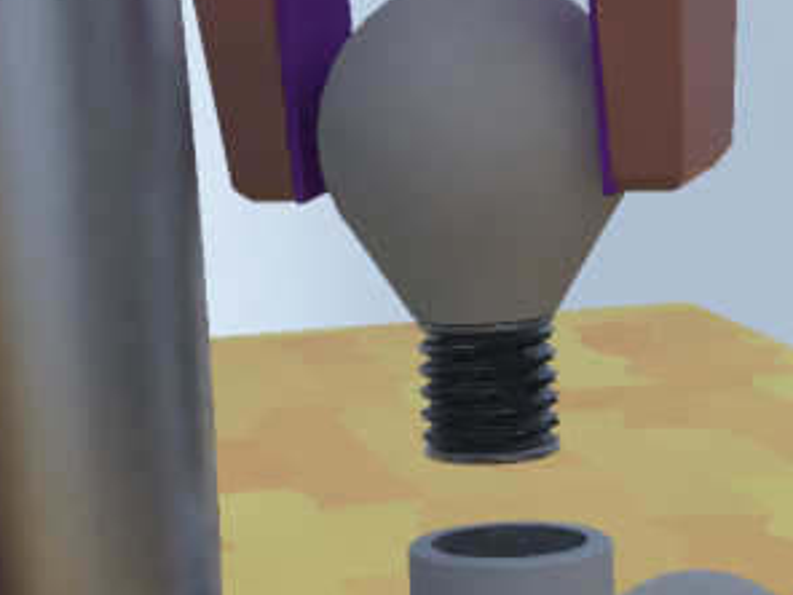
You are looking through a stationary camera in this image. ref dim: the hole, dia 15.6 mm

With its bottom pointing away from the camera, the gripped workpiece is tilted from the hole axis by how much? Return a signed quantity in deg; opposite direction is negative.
0
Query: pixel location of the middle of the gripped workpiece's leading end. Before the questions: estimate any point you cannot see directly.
(491, 453)
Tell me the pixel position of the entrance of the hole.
(509, 541)
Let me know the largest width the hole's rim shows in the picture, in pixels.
157 px
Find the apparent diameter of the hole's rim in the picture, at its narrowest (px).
33 px
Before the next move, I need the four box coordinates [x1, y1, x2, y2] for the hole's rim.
[431, 525, 588, 558]
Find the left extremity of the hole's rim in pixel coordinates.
(430, 544)
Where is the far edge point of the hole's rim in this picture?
(508, 525)
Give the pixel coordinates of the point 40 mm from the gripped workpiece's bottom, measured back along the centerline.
(472, 49)
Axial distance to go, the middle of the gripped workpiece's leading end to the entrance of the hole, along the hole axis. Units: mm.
8.9 mm
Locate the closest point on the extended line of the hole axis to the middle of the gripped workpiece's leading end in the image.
(505, 453)
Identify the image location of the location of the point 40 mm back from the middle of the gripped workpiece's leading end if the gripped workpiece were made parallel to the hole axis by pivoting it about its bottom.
(472, 49)
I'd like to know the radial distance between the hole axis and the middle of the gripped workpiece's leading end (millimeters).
1.4 mm
